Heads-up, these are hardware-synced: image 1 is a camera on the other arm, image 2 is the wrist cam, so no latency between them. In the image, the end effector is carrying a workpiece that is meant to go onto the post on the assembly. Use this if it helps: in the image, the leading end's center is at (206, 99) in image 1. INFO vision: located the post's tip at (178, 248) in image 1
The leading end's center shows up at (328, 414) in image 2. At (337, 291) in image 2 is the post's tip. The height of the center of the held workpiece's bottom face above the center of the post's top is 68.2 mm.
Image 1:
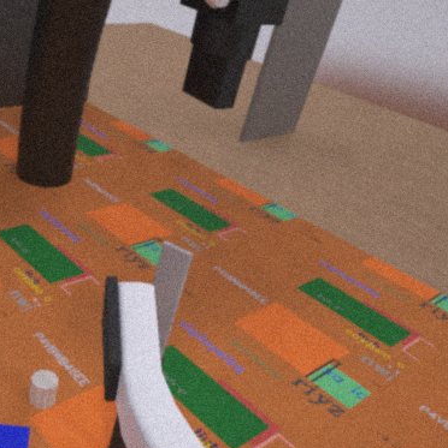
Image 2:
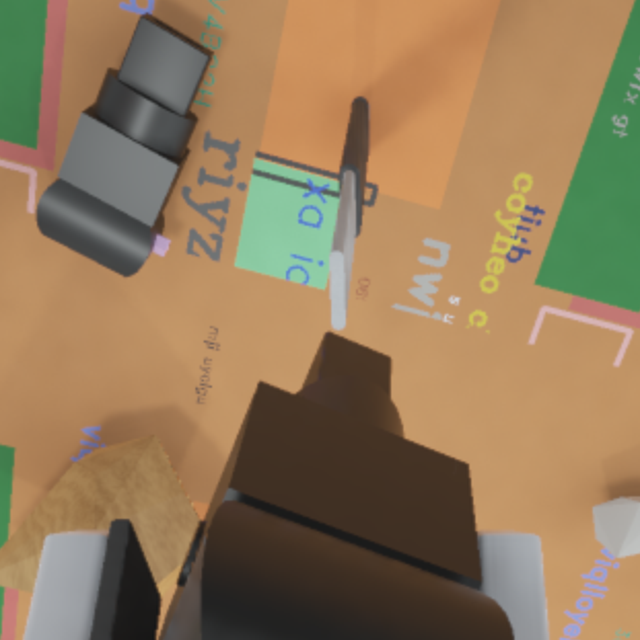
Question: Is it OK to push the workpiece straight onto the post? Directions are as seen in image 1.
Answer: Not yet. Turn the workpiece 24° counterclockwise, as seen from its tail end. Move the workpiece 4.9 mm right and 4.3 mm toward the camera. Then push it straight on.
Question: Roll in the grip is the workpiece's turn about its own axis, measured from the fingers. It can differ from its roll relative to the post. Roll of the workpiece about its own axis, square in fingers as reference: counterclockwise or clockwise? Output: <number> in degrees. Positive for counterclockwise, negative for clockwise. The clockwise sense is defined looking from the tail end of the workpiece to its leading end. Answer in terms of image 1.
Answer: -24
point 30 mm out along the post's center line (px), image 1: (194, 190)
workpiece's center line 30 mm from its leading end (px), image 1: (227, 20)
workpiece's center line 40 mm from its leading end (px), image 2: (304, 583)
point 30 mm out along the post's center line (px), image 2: (329, 350)
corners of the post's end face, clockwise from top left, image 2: (329, 251), (343, 251), (345, 329), (331, 329)
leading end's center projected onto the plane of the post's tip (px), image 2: (347, 260)
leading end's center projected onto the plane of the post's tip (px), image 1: (169, 241)
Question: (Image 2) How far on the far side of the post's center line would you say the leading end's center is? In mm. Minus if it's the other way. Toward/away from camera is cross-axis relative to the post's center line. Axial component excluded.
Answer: -6.4
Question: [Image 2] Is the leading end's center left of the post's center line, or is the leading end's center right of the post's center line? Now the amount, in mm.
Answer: right, 1.1 mm
